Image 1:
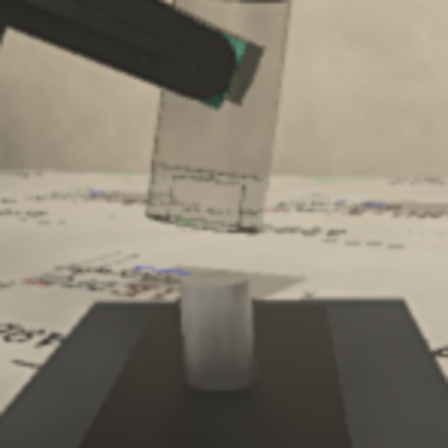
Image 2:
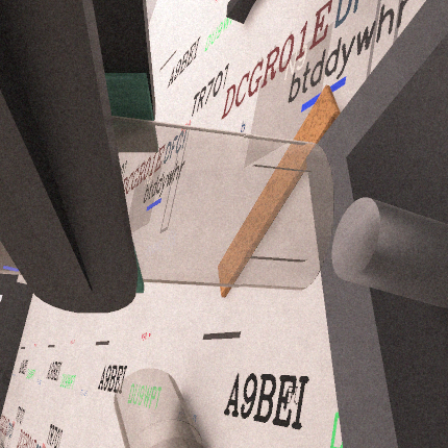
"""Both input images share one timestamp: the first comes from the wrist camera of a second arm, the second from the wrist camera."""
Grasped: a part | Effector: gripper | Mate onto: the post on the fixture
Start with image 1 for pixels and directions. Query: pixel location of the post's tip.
(214, 277)

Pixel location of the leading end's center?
(203, 224)

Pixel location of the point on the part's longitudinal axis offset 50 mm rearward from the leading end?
(228, 29)

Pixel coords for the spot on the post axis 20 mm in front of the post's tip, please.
(210, 199)

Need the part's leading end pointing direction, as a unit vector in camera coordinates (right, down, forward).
[-0.13, 0.99, -0.02]

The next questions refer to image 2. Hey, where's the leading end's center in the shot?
(304, 216)

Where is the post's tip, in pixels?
(354, 238)

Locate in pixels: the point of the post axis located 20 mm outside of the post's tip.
(270, 212)

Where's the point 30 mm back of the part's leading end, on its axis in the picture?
(155, 202)

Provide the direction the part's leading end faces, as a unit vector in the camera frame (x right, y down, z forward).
[0.95, 0.08, 0.30]

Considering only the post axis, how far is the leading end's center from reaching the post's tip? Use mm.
13.6 mm

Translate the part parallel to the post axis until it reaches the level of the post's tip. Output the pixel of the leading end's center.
(360, 234)

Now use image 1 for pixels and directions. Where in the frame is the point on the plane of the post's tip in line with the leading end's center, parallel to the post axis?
(206, 277)

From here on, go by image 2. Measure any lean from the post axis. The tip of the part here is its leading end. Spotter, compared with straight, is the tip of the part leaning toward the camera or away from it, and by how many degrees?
Toward the camera, 3°

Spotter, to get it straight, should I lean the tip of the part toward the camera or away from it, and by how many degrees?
Away from the camera, 3°

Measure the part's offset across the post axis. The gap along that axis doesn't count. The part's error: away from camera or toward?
Toward the camera.

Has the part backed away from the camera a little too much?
No

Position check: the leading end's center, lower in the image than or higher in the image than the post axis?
higher

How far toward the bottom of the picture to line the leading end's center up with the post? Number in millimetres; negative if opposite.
1.2

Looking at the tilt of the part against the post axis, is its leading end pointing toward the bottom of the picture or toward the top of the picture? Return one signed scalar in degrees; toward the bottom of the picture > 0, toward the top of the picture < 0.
-11

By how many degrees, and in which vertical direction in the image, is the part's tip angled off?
11° up

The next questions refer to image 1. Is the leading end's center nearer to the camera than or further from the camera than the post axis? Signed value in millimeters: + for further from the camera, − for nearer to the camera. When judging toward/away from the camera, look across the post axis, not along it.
0.7
